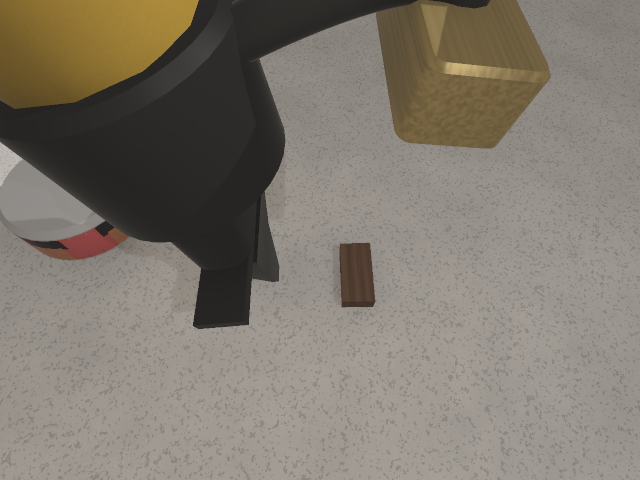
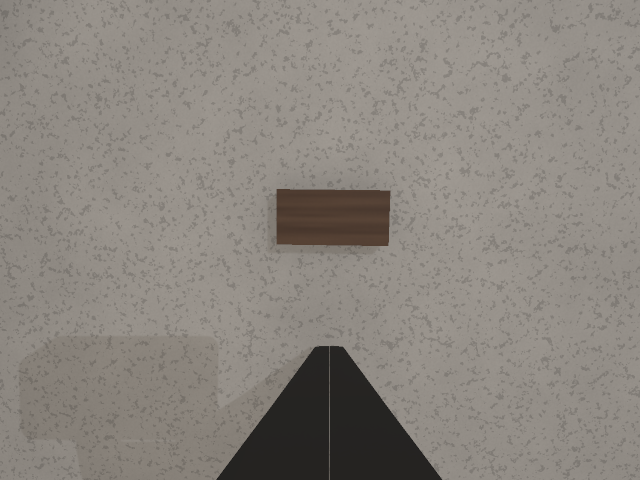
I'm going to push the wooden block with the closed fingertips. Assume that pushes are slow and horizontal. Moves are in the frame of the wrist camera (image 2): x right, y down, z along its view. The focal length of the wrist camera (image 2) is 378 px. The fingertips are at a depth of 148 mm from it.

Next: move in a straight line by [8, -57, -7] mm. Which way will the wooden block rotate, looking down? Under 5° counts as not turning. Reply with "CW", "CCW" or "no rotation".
CCW

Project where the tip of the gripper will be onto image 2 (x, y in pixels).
[350, 203]

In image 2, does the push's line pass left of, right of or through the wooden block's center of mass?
Right of it

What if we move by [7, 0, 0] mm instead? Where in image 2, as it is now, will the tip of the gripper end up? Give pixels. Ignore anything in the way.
[347, 349]

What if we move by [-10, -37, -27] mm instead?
[299, 258]

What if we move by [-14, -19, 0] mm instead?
[293, 301]
